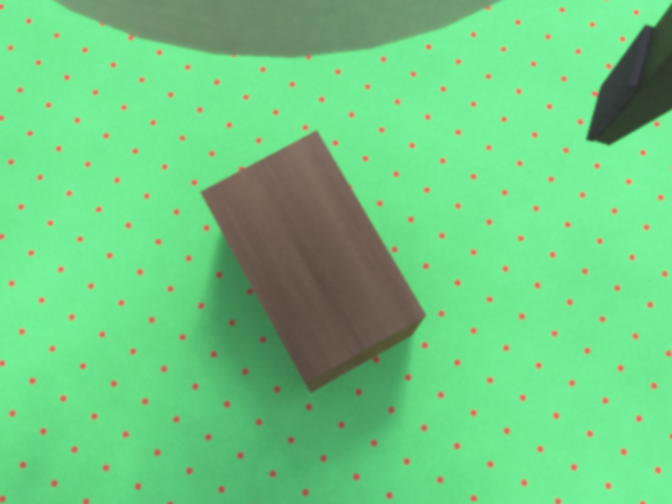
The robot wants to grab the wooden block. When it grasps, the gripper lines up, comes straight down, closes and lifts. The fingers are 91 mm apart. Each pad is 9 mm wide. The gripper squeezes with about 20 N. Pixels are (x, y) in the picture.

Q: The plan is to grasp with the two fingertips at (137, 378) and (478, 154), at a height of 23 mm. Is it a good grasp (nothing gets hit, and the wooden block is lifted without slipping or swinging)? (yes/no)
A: yes
